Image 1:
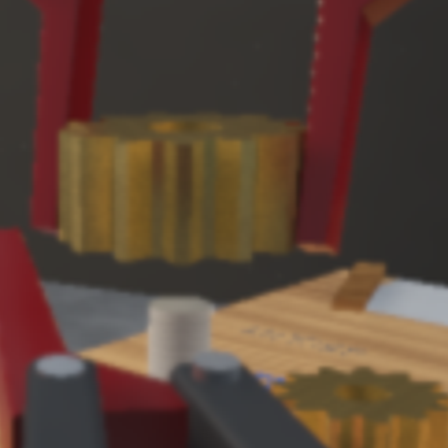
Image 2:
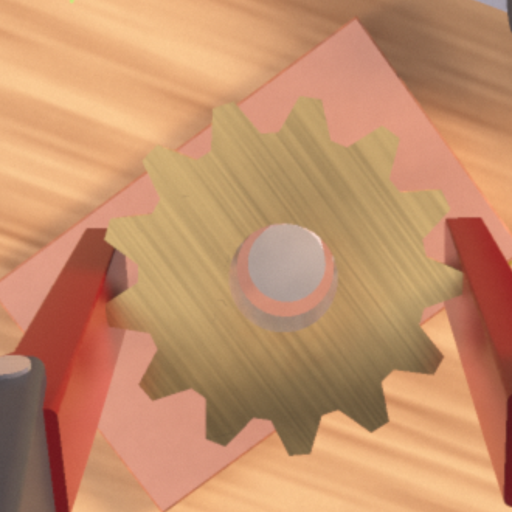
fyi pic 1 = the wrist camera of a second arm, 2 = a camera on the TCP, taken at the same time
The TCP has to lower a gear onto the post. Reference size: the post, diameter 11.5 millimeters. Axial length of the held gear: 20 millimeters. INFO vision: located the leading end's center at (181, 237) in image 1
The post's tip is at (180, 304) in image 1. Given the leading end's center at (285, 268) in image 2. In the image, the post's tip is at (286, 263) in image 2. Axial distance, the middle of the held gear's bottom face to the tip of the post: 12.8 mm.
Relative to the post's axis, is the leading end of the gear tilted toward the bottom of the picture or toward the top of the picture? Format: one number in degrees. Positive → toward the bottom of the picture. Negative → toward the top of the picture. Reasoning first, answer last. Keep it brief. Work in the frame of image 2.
Leading end at (285, 268)
20 mm back along its center line: (283, 278)
If it were straight, that would be at (282, 278)
The difference has a component of 0.2 px toward the bottom of the picture
At about 8.12 px/mm, that's 0.2 / 8.12 = 0.0 mm
Its tail end leans asin(0.0 / 20) = 0° that way
Final answer: 0
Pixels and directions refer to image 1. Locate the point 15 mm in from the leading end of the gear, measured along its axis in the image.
(183, 154)
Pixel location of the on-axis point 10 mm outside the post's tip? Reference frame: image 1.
(181, 252)
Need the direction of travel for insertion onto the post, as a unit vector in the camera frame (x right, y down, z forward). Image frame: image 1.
[0.02, 0.96, 0.28]
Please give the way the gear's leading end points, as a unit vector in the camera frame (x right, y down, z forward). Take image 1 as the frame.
[0.03, 0.96, 0.27]
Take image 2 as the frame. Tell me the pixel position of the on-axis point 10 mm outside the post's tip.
(285, 267)
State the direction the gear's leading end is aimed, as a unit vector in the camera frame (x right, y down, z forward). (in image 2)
[-0.04, -0.11, 0.99]
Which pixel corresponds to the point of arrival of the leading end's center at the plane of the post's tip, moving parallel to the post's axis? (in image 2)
(286, 263)
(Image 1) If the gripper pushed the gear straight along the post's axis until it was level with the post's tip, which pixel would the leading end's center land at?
(180, 304)
